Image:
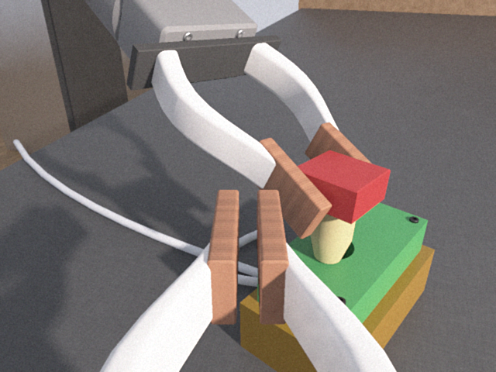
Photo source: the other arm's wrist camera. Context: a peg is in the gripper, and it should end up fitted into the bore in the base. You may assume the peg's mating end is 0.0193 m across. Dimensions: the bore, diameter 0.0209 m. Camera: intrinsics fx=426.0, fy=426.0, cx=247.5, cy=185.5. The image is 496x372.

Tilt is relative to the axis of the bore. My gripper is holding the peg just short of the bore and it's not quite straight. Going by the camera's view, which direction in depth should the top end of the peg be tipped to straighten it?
Toward the camera

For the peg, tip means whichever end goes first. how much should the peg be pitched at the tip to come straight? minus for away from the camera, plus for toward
-4°

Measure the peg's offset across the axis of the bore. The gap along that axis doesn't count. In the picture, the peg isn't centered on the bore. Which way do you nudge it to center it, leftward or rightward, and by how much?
Rightward, 2.0 mm

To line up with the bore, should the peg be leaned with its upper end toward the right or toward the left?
Its upper end should be leaned toward the left.

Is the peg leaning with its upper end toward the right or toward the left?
Its upper end is leaning toward the right.

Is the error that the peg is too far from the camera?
No

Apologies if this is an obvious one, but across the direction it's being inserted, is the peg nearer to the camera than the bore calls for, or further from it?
nearer

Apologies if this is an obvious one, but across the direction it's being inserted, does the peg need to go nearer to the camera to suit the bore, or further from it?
further
